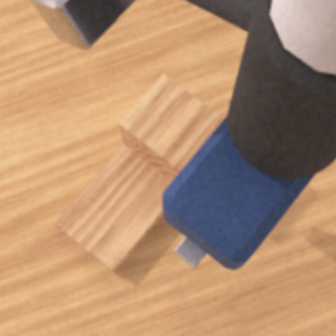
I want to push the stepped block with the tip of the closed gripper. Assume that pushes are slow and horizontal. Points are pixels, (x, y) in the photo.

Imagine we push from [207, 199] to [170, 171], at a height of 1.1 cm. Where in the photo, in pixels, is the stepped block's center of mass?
[156, 157]

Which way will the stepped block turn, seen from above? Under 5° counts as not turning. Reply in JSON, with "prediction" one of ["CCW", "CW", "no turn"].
{"prediction": "no turn"}
